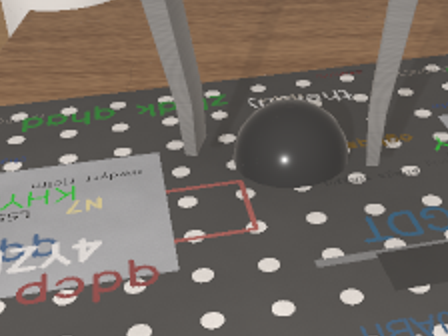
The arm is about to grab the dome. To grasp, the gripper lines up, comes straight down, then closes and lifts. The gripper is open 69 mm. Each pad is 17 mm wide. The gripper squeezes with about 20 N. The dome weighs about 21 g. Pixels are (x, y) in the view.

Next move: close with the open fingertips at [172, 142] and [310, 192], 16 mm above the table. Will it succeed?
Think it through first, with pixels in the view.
Way in: clear.
Between the pads: nothing. They close 11 mm to the side of it.
Answer: No.
